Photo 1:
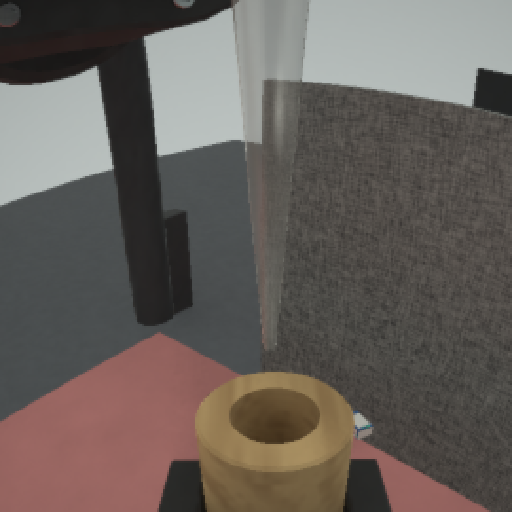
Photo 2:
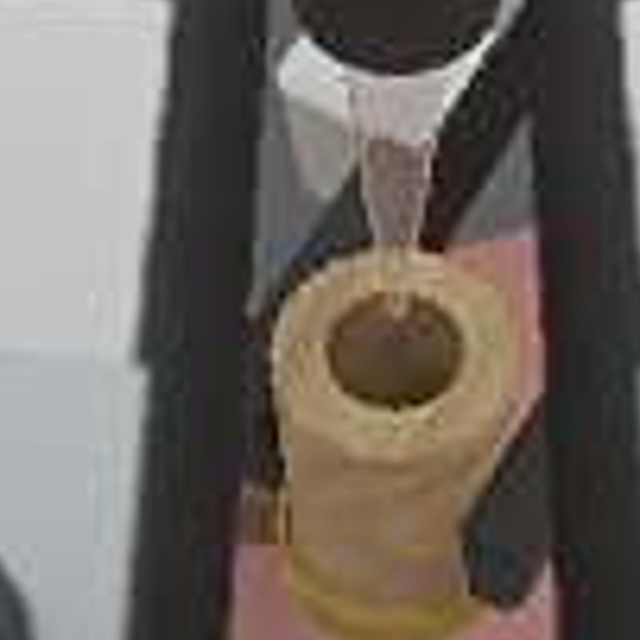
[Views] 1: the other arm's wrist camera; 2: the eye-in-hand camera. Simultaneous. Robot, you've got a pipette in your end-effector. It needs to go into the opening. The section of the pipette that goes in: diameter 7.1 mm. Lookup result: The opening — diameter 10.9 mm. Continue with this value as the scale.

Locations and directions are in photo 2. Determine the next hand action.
It's lined up and straight, so push it straight in.
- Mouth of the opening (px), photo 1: (274, 413)
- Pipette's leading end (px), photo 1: (269, 346)
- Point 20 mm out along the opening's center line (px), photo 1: (275, 255)
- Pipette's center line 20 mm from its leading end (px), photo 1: (269, 167)
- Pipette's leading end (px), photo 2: (395, 311)
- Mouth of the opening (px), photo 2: (394, 349)
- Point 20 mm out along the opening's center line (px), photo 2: (395, 225)
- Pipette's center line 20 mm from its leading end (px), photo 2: (395, 173)
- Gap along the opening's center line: 8.8 mm
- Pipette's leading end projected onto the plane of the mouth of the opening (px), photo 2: (395, 361)
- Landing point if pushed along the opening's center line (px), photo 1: (270, 409)

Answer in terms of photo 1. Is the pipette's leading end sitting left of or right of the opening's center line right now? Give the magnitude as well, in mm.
Left, 0.6 mm

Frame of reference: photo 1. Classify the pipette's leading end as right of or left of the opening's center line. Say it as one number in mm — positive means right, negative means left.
-0.6
